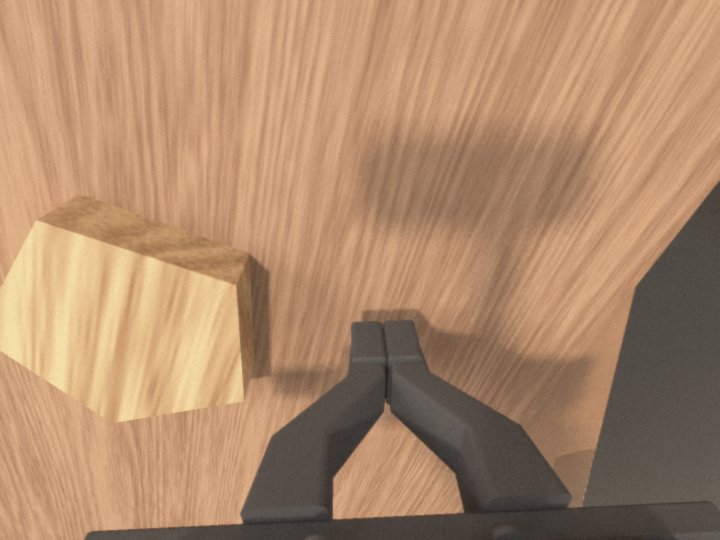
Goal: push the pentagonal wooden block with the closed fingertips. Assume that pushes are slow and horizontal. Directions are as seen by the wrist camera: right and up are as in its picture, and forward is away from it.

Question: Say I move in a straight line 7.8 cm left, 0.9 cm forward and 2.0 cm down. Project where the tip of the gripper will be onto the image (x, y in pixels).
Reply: (158, 396)

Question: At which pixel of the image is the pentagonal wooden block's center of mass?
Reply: (139, 324)

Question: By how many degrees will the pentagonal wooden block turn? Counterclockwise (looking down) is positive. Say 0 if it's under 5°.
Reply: -43
